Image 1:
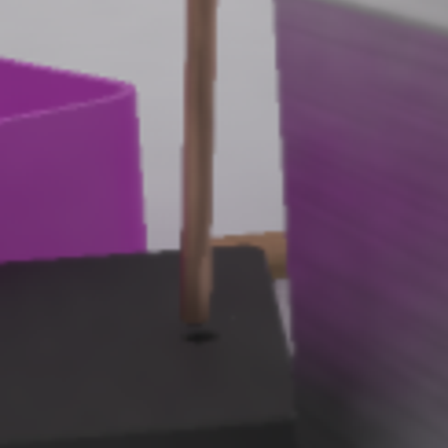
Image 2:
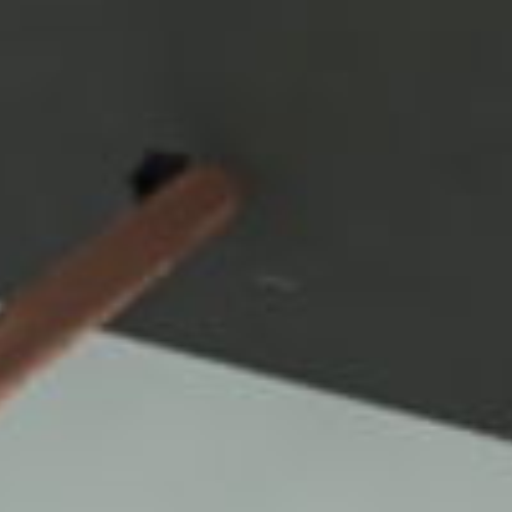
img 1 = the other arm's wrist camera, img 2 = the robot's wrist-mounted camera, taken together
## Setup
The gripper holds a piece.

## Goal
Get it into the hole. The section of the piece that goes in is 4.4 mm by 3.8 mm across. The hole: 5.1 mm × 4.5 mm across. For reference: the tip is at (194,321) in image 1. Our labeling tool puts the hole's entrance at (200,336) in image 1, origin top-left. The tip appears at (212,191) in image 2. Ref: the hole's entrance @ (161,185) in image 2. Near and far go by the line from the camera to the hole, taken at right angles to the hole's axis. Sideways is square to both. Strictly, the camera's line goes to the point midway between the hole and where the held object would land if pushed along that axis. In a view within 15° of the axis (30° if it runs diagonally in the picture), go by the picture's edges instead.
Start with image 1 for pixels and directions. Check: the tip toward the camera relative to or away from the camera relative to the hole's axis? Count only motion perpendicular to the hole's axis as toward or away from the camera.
away

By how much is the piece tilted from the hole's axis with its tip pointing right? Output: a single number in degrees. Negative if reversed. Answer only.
-5

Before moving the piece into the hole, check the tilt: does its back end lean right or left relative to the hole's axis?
right

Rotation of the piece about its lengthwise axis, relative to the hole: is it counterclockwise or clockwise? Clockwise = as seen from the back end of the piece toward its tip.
counterclockwise
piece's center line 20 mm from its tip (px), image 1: (197,185)
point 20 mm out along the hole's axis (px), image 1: (191,199)
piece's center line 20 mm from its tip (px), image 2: (103,275)
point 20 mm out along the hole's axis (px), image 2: (53,242)
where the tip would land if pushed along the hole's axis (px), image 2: (217,188)
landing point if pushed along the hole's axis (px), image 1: (194,328)

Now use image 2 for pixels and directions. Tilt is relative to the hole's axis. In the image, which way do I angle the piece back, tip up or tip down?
Tip down

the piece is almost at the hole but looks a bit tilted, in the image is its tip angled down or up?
its tip is angled up.
